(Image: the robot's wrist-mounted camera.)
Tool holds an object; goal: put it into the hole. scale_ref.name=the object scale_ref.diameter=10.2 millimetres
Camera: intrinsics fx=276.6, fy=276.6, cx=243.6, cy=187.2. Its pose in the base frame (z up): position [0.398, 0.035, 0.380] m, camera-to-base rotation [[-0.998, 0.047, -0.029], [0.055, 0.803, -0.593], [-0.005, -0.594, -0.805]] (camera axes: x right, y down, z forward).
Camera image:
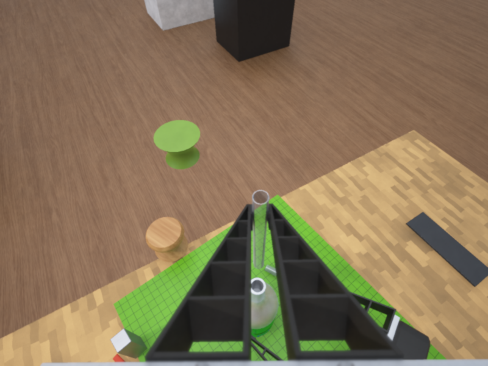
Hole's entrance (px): [257, 285]
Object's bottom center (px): [258, 263]
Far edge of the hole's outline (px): [258, 279]
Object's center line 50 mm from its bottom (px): [259, 243]
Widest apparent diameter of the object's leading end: 11 px
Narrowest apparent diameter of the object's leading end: 10 px

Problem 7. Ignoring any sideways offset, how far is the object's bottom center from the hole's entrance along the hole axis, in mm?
Unclear at this size: about 11 to 42 mm. A closer look would help.
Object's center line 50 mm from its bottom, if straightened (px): [260, 240]
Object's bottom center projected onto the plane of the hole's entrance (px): [257, 274]

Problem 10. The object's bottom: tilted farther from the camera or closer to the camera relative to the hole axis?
Farther

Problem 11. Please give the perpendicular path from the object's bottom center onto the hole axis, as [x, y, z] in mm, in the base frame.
[1.2, 12.1, 0.0]

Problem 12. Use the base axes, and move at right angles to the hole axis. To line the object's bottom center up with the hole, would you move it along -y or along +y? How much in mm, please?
+y, 12 mm

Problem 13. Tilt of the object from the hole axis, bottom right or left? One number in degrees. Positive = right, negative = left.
1

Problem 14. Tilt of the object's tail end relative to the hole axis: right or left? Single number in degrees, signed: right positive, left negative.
-1

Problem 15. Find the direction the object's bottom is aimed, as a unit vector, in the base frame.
[-0.03, -0.04, -1.00]

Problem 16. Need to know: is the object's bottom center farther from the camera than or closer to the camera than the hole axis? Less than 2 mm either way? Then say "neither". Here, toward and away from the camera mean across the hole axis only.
Farther

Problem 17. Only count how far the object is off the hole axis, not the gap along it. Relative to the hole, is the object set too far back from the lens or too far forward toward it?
Too far back from the lens, 12 mm.
